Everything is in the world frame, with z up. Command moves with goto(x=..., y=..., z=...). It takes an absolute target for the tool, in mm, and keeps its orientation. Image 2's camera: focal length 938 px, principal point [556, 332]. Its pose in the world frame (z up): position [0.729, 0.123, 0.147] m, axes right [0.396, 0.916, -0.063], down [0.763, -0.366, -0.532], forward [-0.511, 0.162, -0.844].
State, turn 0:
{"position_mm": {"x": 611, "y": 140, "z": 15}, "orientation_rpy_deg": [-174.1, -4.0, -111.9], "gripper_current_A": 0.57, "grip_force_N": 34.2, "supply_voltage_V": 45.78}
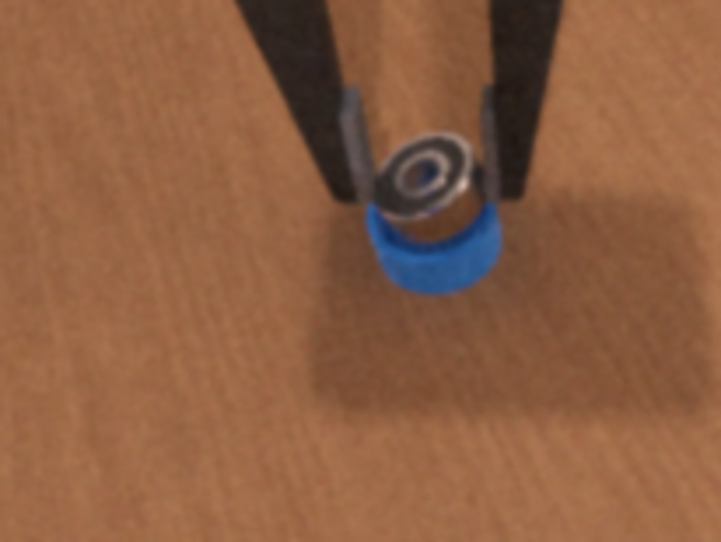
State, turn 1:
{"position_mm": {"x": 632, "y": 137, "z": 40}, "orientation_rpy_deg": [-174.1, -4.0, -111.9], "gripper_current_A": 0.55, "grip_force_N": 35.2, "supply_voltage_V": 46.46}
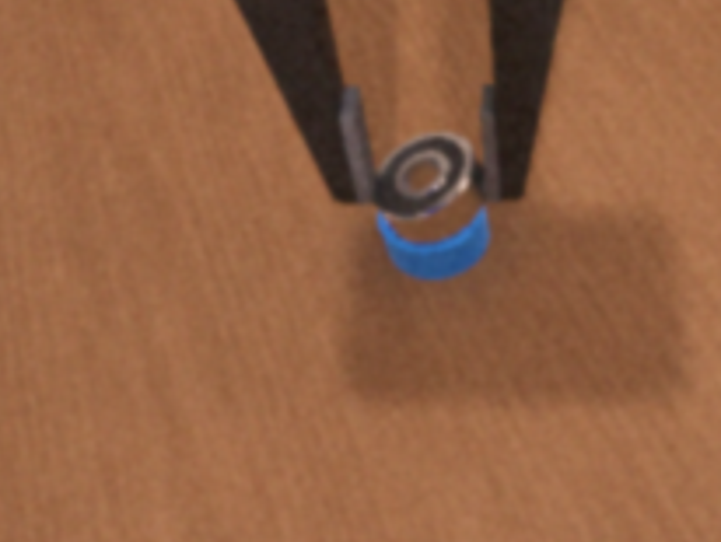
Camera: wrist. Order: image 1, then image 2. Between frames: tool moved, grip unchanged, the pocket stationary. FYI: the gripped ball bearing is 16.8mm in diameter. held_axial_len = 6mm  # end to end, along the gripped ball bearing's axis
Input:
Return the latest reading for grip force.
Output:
35.2 N

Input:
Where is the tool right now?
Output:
{"x": 632, "y": 137, "z": 40}
